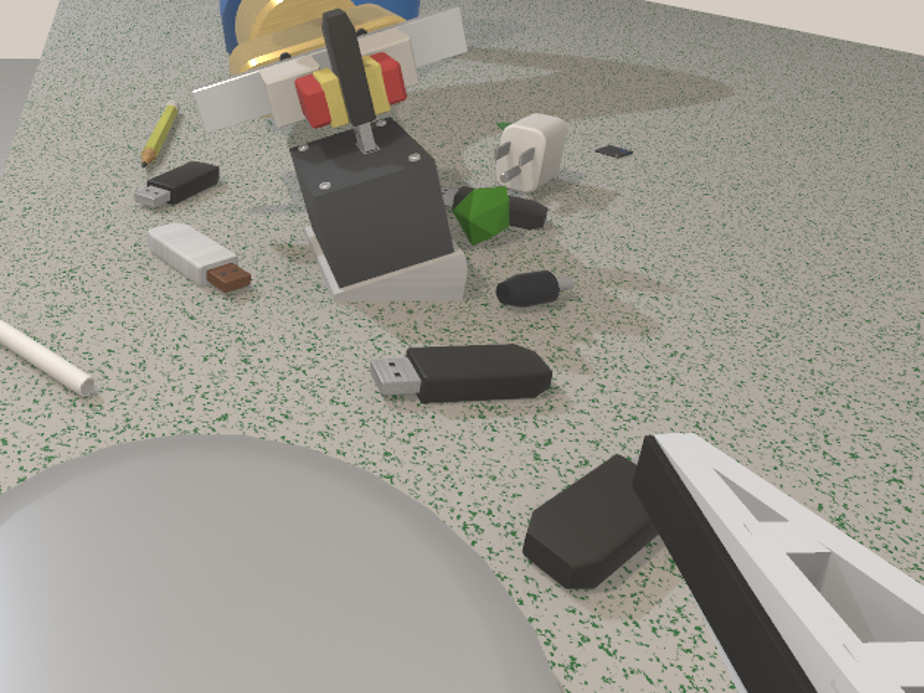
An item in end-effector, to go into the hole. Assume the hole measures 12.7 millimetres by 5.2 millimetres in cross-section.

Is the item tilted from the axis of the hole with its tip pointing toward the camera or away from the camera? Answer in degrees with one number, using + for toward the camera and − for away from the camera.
0.0

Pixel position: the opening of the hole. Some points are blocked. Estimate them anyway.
(367, 146)

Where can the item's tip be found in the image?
(366, 145)

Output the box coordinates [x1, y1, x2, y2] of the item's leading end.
[357, 139, 376, 152]

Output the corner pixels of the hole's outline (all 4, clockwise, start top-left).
(357, 143), (369, 139), (378, 149), (365, 153)

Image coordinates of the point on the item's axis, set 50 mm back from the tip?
(336, 21)

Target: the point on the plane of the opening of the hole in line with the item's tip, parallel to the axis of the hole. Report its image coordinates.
(366, 146)
